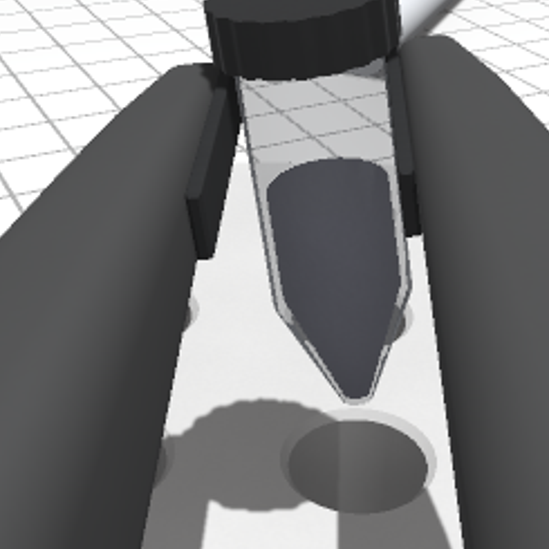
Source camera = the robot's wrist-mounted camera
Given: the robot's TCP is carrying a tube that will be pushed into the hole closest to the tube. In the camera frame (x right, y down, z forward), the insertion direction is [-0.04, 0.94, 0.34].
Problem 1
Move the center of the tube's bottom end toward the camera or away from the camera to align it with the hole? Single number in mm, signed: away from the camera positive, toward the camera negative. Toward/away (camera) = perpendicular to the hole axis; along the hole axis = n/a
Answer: 0.2

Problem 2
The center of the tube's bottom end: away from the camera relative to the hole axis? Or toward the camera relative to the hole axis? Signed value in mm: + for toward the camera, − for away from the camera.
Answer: 0.2

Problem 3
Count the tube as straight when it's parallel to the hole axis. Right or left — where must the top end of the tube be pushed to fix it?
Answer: It must be pushed to the right.

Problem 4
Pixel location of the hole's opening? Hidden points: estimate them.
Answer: (358, 457)

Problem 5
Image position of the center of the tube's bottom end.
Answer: (357, 394)

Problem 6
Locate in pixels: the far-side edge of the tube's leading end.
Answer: (357, 384)

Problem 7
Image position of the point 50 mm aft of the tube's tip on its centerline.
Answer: (311, 74)

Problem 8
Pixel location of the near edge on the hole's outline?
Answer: (356, 507)

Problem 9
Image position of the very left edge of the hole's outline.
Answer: (288, 454)

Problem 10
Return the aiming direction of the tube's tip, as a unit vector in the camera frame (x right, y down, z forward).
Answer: [0.12, 0.93, 0.36]

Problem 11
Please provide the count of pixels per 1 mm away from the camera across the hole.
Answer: 4.5

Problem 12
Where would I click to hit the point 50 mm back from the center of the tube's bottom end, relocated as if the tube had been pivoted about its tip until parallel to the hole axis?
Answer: (371, 69)

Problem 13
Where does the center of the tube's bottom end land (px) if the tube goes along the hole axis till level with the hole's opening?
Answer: (354, 458)
